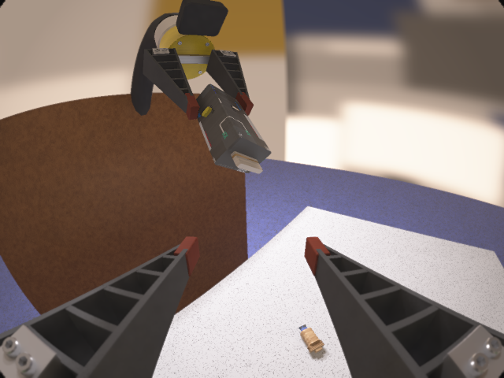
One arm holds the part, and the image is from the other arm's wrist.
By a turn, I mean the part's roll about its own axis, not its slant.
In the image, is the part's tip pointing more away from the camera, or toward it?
Toward

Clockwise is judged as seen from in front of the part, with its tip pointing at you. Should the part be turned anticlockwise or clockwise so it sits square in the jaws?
Anticlockwise
